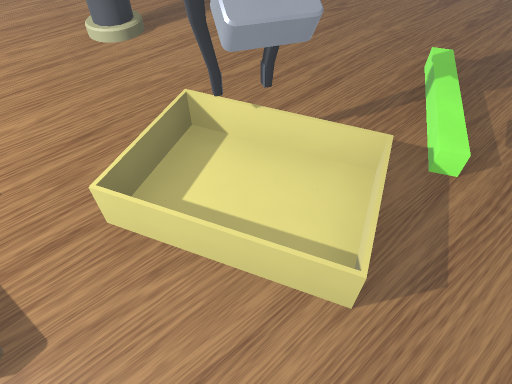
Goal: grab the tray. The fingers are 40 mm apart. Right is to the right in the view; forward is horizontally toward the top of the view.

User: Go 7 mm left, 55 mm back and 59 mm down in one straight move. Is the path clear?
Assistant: Yes.
